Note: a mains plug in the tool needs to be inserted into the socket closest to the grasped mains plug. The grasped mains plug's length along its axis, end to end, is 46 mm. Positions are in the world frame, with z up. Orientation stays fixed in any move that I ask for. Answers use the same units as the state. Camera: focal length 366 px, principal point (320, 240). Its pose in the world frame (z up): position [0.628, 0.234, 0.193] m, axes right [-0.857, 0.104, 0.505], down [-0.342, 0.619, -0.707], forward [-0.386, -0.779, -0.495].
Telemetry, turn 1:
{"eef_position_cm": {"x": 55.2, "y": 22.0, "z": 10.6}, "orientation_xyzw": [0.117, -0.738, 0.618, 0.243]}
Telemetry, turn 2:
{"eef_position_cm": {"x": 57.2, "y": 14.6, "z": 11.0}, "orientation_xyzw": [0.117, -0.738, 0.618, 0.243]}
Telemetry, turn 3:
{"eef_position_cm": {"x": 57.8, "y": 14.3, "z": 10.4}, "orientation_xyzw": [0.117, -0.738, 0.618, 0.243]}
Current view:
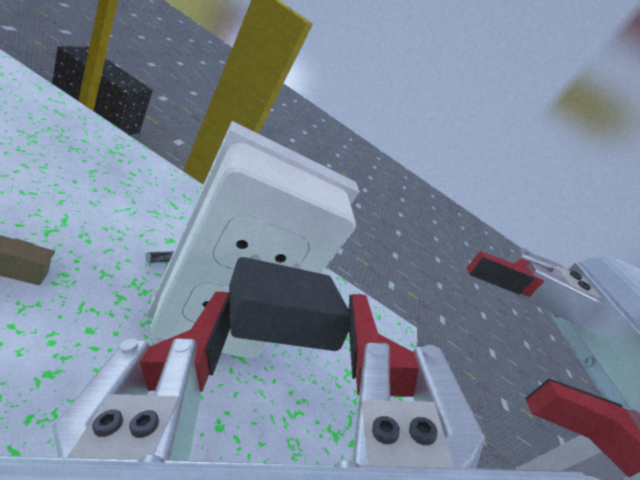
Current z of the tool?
10.4

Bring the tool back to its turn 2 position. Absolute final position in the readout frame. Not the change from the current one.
{"x": 57.2, "y": 14.6, "z": 11.0}
